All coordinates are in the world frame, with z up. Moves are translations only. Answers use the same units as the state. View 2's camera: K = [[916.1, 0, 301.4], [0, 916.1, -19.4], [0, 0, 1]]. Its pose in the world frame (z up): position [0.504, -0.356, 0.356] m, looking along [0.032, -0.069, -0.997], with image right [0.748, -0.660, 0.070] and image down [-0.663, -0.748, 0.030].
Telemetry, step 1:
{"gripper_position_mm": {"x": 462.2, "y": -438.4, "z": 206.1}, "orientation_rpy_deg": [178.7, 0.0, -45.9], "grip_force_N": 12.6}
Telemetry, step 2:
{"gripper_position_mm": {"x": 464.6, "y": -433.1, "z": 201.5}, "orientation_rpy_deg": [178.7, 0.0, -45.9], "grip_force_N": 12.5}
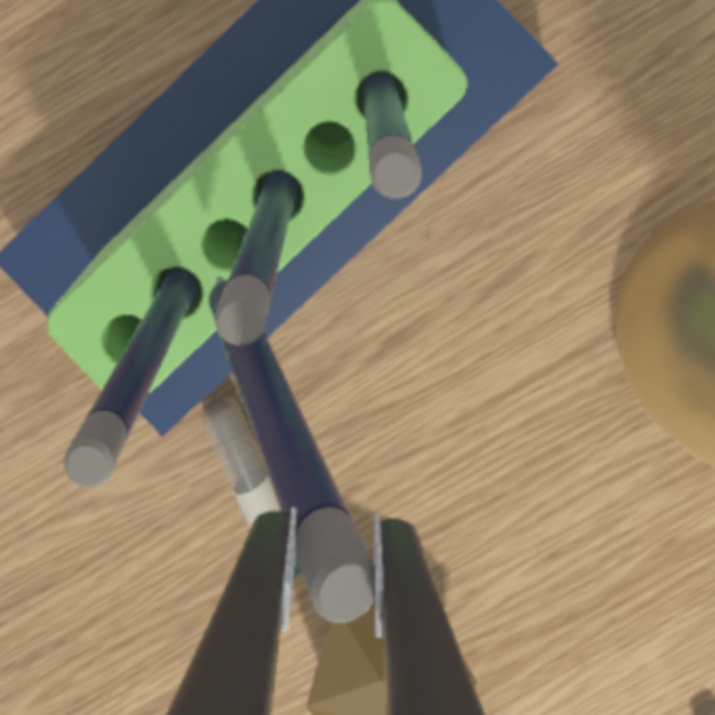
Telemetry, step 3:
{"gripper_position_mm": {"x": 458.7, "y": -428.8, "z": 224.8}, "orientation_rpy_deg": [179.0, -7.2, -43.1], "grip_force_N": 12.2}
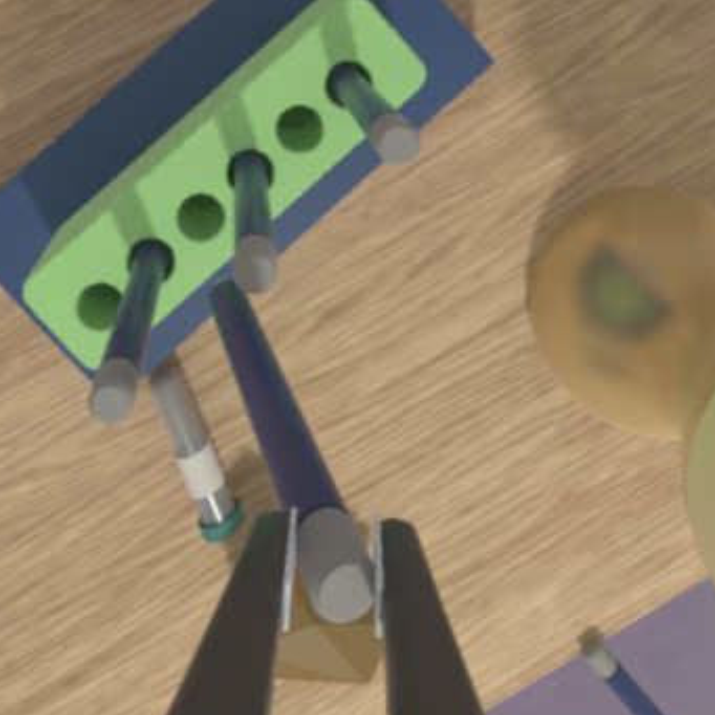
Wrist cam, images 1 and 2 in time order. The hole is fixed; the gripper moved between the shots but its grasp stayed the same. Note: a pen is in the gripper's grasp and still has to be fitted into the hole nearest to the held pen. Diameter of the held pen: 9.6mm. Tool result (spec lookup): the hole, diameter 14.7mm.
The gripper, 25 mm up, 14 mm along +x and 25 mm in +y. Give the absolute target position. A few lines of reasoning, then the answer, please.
Now at {"x": 458.7, "y": -428.8, "z": 224.8}
Move by {"x": 14.0, "y": 25.0, "z": 25.0}
x: 458.7 + 14.0 = 472.7
y: -428.8 + 25.0 = -403.8
z: 224.8 + 25.0 = 249.8
Final answer: {"x": 472.7, "y": -403.8, "z": 249.8}
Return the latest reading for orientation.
[179.0, -7.2, -43.1]
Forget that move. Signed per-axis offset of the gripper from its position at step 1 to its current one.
{"x": -3.5, "y": 9.6, "z": 18.7}
